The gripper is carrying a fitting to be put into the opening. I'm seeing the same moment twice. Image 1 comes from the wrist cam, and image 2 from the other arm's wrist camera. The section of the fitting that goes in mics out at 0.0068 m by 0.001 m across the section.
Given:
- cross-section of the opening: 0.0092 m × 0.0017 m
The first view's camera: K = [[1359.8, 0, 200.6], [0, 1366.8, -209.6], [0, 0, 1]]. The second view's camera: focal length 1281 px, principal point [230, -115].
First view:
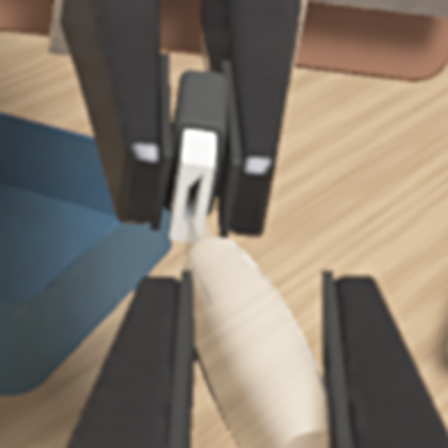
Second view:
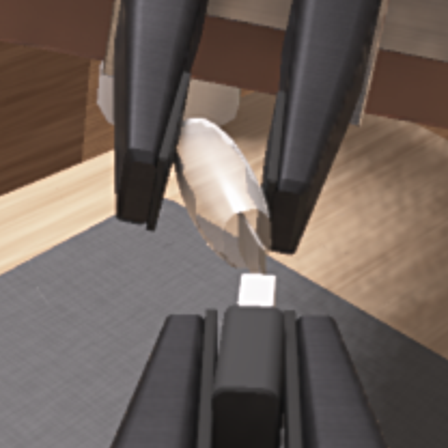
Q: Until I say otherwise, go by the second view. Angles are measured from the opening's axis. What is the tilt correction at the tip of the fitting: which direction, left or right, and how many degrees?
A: Left, 20°
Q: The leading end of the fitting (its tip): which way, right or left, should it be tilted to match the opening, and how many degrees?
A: Left, 20°
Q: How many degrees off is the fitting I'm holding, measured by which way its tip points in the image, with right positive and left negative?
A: 20°
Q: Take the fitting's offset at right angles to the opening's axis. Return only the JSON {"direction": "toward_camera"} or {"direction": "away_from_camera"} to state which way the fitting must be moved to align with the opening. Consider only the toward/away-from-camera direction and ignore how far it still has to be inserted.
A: {"direction": "away_from_camera"}
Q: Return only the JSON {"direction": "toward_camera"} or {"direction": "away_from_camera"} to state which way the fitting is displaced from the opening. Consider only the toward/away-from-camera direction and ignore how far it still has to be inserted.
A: {"direction": "toward_camera"}
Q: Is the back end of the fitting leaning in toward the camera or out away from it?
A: away
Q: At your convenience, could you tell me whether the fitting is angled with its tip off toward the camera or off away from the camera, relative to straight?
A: Toward
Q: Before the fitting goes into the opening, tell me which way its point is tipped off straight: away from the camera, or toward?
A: Toward
